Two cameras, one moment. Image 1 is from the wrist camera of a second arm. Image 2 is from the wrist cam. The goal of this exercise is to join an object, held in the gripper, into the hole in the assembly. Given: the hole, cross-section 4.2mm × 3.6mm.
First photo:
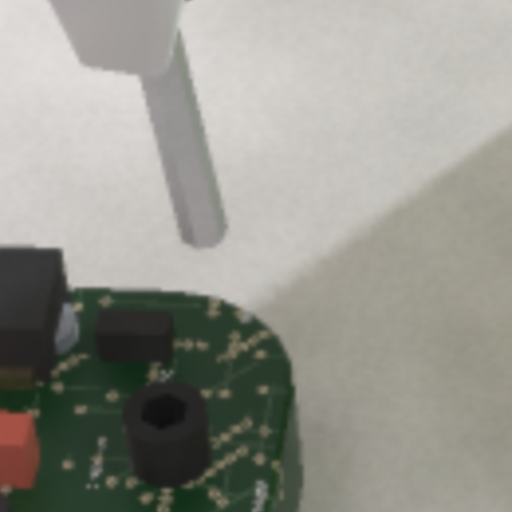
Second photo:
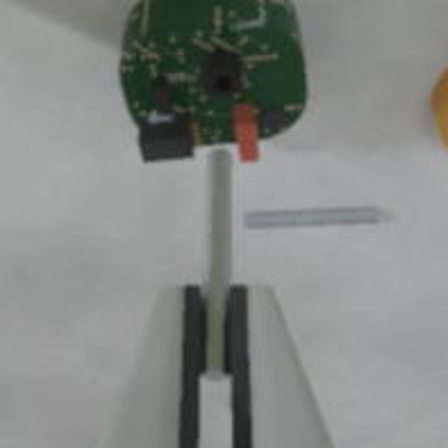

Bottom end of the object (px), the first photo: (205, 236)
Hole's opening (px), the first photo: (164, 411)
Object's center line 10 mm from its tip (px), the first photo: (181, 139)
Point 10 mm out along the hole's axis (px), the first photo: (151, 328)
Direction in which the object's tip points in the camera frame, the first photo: [0.17, 0.70, 0.69]
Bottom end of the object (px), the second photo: (219, 153)
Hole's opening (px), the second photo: (223, 84)
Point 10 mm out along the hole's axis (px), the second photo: (224, 126)
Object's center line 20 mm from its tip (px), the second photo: (216, 279)
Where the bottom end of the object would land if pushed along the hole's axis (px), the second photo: (218, 61)
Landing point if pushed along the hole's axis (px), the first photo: (228, 412)
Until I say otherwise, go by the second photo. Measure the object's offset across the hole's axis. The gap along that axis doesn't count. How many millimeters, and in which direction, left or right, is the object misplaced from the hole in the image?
0.8 mm, left
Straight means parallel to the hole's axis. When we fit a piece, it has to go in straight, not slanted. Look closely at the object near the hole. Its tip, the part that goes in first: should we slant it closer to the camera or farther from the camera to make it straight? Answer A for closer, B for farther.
B
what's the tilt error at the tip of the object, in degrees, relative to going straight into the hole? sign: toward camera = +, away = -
+6°
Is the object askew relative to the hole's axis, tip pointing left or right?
Right
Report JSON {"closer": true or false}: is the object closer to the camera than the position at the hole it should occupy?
{"closer": true}
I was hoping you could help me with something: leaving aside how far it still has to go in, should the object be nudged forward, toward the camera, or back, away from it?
back
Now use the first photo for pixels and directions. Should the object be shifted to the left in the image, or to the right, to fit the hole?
It should be shifted to the left.
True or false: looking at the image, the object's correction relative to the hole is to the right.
False
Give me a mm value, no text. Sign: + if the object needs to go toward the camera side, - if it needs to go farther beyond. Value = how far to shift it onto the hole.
-1.1
